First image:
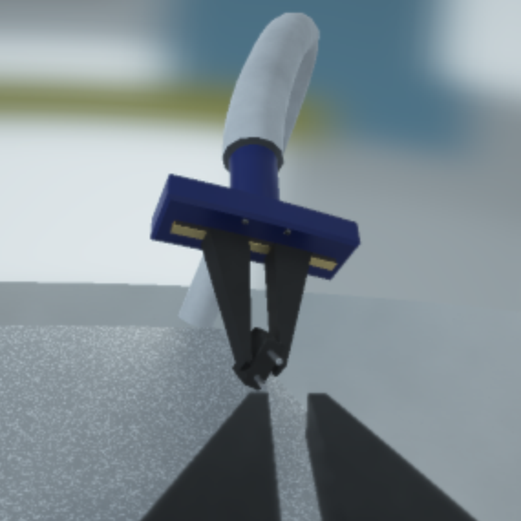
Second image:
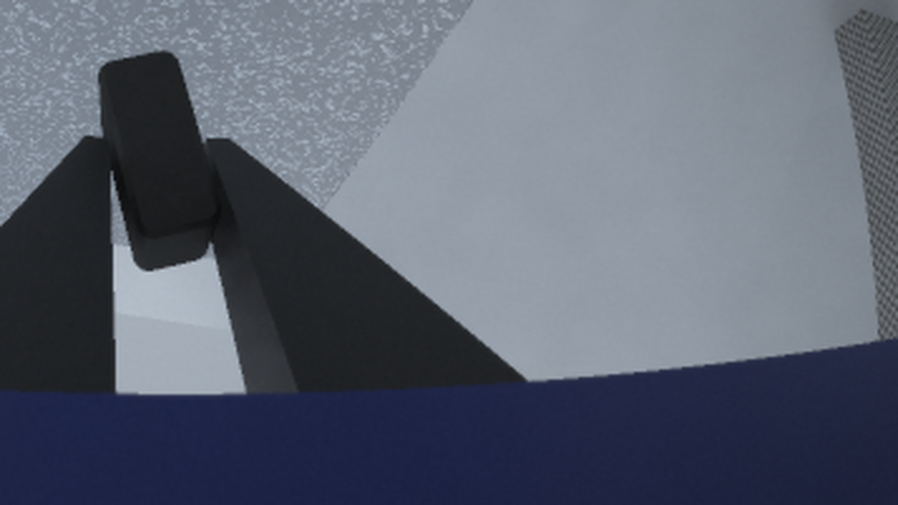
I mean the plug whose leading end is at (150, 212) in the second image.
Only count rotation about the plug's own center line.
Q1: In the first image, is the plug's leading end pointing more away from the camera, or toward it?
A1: Toward
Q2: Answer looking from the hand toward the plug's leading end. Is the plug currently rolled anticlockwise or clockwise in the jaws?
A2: Anticlockwise
